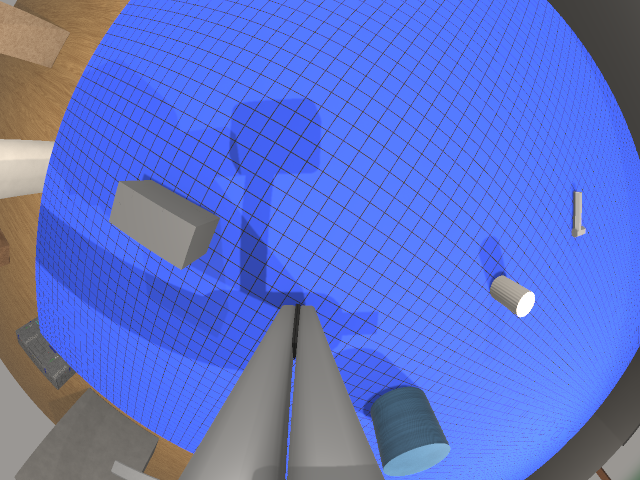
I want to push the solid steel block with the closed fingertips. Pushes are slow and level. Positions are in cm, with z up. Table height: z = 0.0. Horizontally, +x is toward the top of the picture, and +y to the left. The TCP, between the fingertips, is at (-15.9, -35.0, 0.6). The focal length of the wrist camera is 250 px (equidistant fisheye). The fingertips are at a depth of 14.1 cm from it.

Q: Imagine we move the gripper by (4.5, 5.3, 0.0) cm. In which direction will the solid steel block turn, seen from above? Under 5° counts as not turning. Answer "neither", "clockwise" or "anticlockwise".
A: neither

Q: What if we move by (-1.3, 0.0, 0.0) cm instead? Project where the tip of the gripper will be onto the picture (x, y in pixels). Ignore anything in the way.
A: (299, 330)
